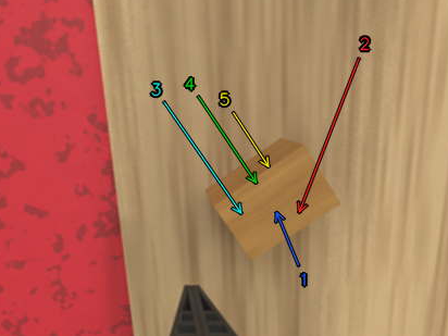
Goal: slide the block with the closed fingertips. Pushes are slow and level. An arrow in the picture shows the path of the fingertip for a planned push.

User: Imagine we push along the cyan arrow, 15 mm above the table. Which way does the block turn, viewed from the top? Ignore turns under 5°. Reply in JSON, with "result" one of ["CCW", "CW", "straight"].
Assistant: {"result": "CCW"}
